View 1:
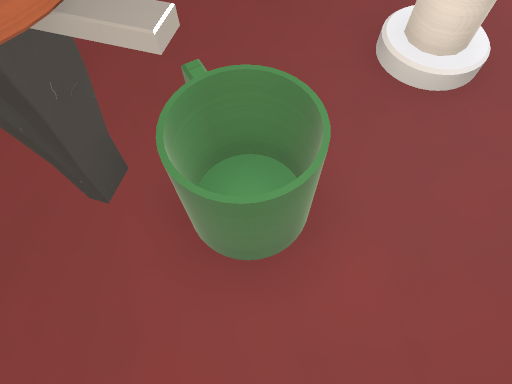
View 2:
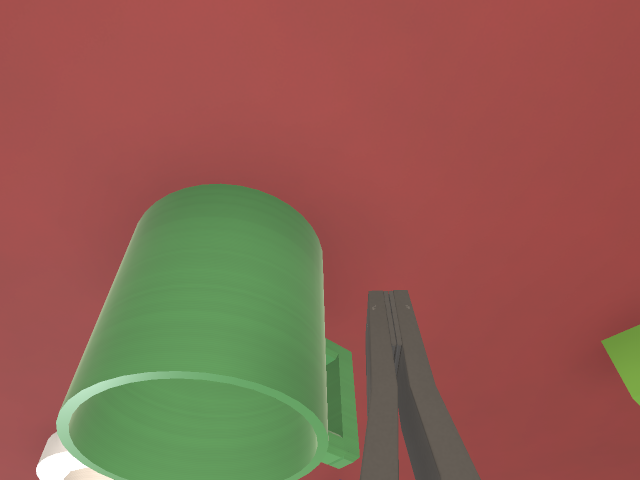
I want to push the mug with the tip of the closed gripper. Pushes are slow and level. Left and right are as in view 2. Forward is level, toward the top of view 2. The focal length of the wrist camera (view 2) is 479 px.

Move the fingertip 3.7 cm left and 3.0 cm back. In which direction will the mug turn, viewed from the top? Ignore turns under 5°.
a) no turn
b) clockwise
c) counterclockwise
a
